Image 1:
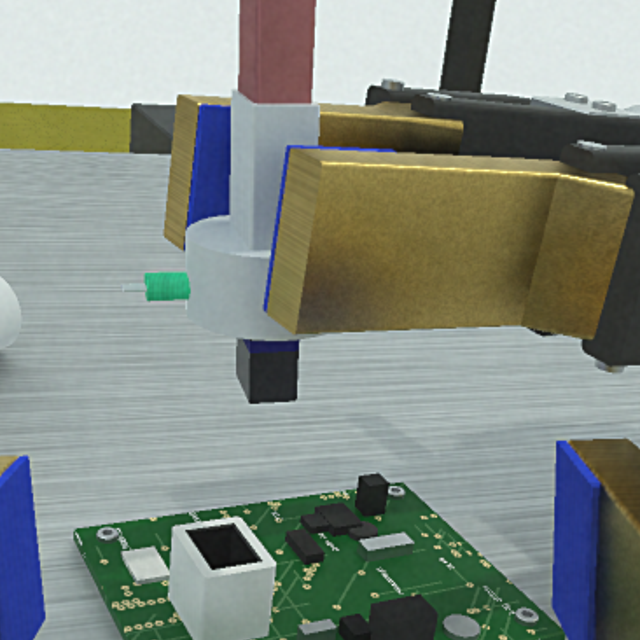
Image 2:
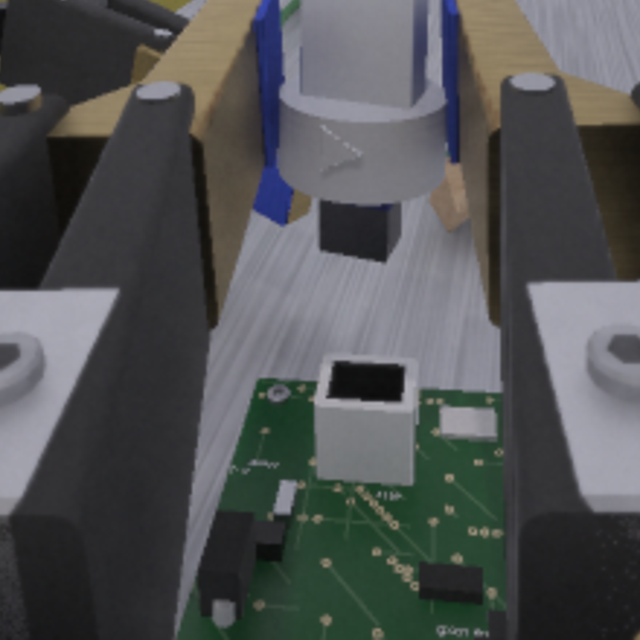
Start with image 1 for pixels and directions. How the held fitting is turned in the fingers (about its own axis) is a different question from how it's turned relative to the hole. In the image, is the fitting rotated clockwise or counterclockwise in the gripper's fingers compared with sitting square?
clockwise

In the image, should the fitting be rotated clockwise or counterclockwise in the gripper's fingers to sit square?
counterclockwise

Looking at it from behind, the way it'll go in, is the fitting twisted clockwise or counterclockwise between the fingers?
clockwise

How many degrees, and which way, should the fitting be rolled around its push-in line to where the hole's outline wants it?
12° counterclockwise.

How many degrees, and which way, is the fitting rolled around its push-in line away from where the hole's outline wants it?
12° clockwise.

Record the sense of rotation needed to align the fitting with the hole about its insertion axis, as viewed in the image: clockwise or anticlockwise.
anticlockwise

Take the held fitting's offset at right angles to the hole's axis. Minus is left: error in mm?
4.7 mm

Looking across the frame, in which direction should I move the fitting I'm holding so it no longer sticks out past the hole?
To the left.

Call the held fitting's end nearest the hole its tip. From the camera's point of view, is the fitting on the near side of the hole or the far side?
The far side.

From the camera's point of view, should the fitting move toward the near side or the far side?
Toward the near side.

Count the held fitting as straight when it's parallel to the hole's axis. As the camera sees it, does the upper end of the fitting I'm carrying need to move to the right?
Yes

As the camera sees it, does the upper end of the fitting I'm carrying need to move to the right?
Yes
